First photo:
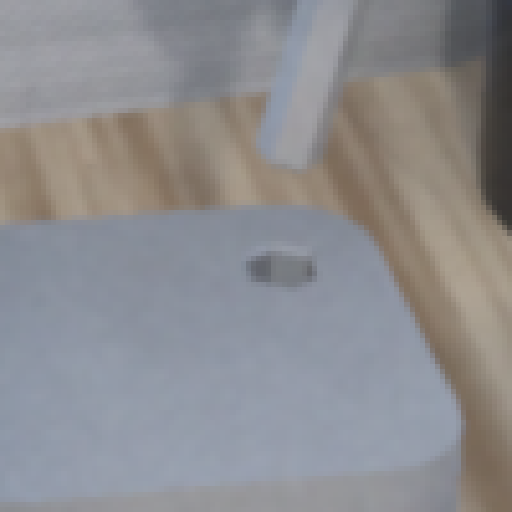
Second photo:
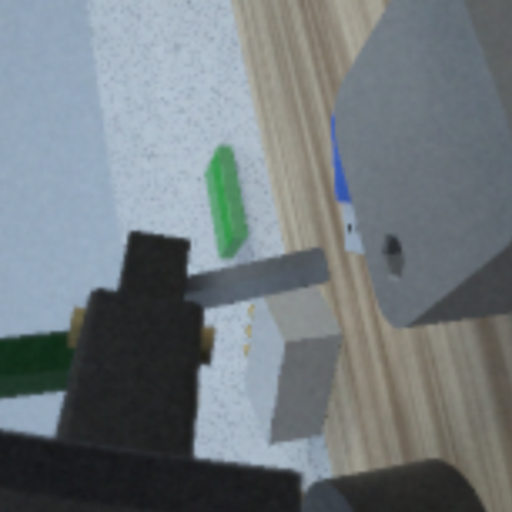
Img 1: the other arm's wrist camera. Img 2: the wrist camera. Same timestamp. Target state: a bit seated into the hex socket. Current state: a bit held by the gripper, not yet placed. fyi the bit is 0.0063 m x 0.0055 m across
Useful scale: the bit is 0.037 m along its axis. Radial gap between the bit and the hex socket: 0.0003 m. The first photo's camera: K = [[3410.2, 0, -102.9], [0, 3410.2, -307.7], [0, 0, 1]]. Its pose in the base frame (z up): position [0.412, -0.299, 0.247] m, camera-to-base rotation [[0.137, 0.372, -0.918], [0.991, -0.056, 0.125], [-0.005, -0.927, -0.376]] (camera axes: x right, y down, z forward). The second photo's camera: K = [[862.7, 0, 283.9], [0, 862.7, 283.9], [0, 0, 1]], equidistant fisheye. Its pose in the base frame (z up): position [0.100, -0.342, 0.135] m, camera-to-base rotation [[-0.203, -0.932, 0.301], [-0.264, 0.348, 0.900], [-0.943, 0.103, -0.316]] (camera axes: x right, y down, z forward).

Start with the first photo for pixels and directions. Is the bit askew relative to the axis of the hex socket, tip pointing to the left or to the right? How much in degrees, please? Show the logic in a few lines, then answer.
Tip at (286, 158)
10 mm back along its center line: (315, 62)
If it were straight, that would be at (290, 63)
The difference has a component of 24.8 px to the right
At about 10.92 px/mm, that's 24.8 / 10.92 = 2.3 mm
Its back end leans asin(2.3 / 10) = 13° that way, so its tip points to the left
Final answer: left, 13 degrees
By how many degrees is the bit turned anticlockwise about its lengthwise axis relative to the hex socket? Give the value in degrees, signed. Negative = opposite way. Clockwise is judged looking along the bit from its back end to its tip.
+16
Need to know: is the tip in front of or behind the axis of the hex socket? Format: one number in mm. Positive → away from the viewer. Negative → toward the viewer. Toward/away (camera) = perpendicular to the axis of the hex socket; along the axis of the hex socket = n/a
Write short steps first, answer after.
The first photo: tip at (286, 158), hex socket at (281, 264)
The second photo: tip at (325, 264), hex socket at (392, 257)
Let g be the gap along the axis, d the offset away from the first photo's camera, and s the offset to the right in the first photo
s ≈ 0.0 mm
In the first photo it looks 9.8 mm out along the axis: 0.85 g + 0.52 d = 9.8
In the second photo it looks 0.0 mm across the axis (down is positive): 1.0 d + 0.08 s = 0.0
Solving: g = 11.5 mm, d = 0.0 mm
Final answer: 0.0
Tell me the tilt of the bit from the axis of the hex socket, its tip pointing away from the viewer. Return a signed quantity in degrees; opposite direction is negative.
-6
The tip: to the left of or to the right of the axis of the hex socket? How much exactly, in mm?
0.0 mm
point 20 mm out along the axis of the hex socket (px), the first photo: (289, 77)
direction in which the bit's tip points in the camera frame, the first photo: [-0.23, 0.92, 0.30]
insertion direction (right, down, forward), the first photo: [0.00, 0.93, 0.38]
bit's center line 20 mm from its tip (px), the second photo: (197, 292)
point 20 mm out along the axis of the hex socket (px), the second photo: (272, 269)
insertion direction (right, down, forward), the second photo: [0.94, -0.10, 0.32]
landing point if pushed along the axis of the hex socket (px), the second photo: (392, 257)
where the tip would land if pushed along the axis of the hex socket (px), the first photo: (281, 264)
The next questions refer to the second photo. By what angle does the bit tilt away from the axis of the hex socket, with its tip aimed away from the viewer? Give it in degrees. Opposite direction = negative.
-13
